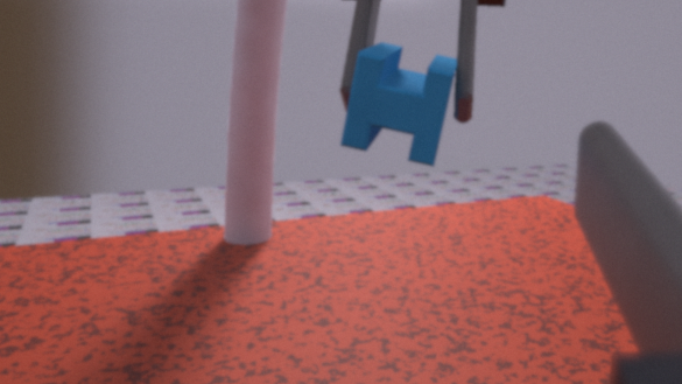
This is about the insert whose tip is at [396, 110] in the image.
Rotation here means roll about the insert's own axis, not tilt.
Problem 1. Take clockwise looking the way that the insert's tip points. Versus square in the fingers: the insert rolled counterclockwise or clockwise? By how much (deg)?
Counterclockwise, 10 deg
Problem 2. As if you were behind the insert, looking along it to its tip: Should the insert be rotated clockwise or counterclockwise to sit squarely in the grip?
Clockwise
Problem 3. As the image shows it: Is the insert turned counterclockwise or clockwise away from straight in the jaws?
Clockwise
